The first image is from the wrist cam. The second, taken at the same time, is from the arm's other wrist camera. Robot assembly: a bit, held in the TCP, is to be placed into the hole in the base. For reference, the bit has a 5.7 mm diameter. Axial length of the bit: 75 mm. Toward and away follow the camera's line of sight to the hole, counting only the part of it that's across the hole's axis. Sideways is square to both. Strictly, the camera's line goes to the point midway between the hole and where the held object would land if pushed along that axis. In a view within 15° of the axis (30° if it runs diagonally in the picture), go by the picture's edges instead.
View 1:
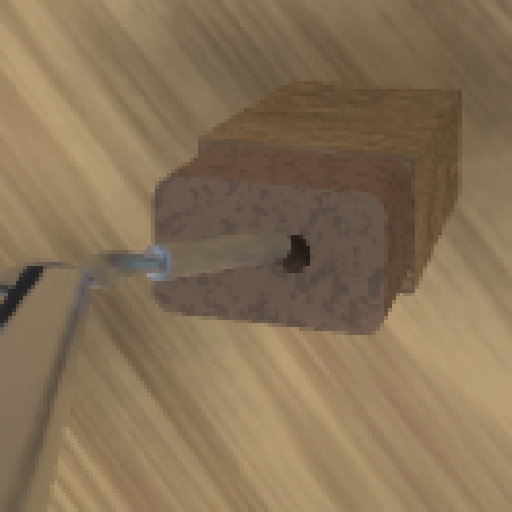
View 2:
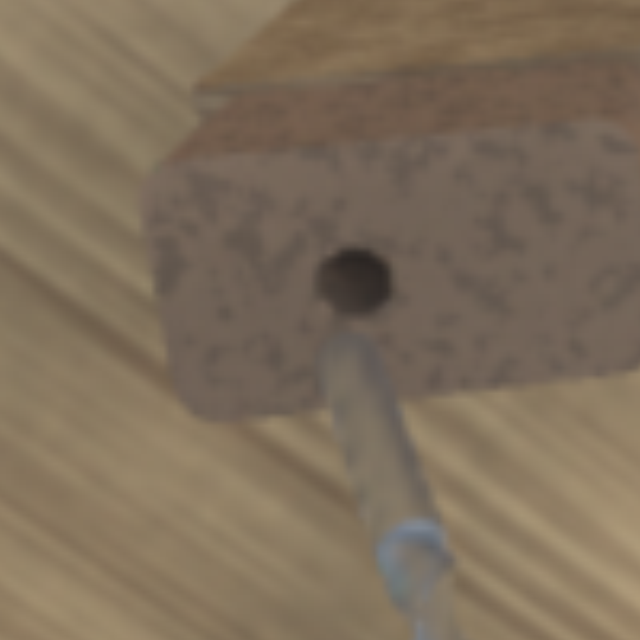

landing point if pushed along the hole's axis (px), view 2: (363, 325)
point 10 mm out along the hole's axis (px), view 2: (332, 319)
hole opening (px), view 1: (292, 253)

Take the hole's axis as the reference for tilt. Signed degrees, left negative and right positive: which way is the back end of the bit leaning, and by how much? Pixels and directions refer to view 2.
+22°
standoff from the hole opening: 7.9 mm
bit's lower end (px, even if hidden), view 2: (346, 355)
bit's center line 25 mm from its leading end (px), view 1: (191, 257)

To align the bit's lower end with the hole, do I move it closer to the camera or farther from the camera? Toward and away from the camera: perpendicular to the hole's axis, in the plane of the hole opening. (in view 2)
closer
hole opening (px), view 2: (354, 283)
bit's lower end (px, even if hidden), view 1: (280, 243)
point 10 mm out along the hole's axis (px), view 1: (276, 271)
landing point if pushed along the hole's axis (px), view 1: (292, 230)
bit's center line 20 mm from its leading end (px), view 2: (384, 466)
